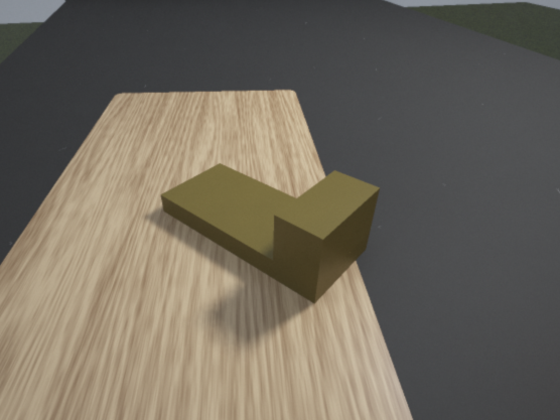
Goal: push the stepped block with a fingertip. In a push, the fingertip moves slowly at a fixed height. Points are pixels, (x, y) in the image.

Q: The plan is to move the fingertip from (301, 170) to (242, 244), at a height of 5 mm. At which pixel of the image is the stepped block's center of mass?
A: (278, 221)

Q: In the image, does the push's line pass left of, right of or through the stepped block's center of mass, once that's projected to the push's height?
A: Left of it

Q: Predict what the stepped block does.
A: It slides, and turns counterclockwise by about 40° (seen from above).
